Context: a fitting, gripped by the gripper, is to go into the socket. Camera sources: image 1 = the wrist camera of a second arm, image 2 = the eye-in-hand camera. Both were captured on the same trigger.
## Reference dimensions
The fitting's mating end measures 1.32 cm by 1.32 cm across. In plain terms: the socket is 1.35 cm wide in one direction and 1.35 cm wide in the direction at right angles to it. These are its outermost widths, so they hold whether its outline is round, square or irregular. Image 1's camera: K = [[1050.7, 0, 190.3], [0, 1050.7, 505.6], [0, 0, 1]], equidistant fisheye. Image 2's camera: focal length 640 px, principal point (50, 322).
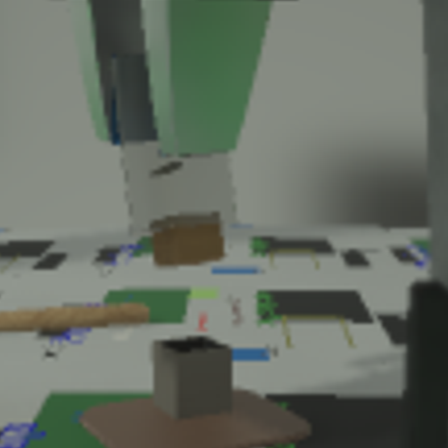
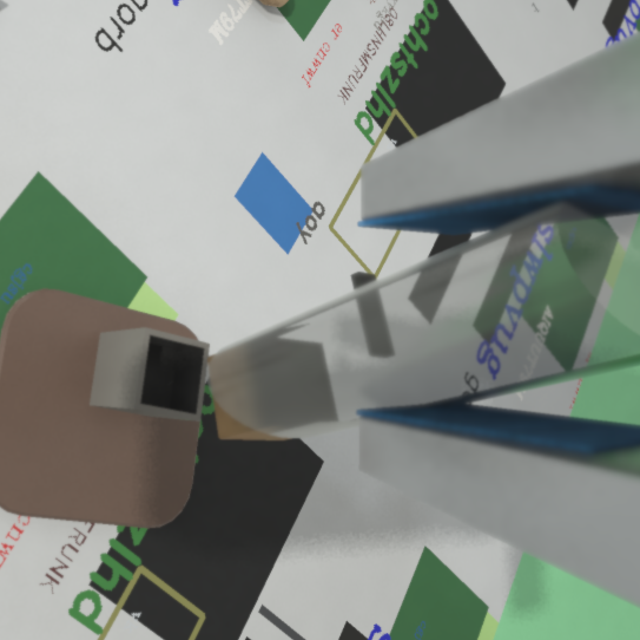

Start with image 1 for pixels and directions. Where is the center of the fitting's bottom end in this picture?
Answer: (190, 263)

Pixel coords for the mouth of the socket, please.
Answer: (191, 344)

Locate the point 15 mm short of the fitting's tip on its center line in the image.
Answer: (182, 206)

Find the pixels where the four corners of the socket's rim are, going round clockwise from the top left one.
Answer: (157, 341), (203, 336), (225, 347), (178, 353)

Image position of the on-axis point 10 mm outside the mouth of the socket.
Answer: (190, 307)

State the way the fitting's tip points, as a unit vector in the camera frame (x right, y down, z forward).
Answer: [0.12, 0.98, 0.17]

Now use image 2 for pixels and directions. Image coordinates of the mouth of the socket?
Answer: (173, 375)

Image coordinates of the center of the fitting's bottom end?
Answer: (242, 399)

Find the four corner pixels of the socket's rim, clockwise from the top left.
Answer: (149, 334), (204, 348), (196, 414), (140, 403)

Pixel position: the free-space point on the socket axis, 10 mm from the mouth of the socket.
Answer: (206, 375)

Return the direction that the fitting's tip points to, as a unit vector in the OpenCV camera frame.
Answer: [-0.45, 0.32, 0.83]

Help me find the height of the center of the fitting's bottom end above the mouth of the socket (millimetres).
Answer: 23 mm

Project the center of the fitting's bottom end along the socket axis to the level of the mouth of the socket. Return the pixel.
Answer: (161, 396)

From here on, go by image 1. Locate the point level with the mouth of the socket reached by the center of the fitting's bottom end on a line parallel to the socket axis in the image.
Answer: (191, 349)

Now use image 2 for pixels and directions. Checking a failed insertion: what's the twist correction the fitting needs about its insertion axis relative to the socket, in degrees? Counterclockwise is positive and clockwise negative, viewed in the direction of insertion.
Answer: -6.7°

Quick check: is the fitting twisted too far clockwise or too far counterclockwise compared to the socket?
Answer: counterclockwise

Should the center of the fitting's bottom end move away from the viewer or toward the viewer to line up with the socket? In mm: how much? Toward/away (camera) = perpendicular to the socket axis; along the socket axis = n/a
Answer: away, 3 mm

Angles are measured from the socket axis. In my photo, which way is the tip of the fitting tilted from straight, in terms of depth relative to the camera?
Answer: Toward the camera

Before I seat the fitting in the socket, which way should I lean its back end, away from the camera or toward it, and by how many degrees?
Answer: Toward the camera, by 2.1 degrees.

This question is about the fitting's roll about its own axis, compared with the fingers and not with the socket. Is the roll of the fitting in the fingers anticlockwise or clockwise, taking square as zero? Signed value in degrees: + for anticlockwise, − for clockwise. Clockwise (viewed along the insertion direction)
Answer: -6.2

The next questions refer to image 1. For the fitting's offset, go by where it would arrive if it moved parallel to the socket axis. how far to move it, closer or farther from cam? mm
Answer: farther, 5 mm

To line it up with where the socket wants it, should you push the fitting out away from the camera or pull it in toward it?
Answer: Push out
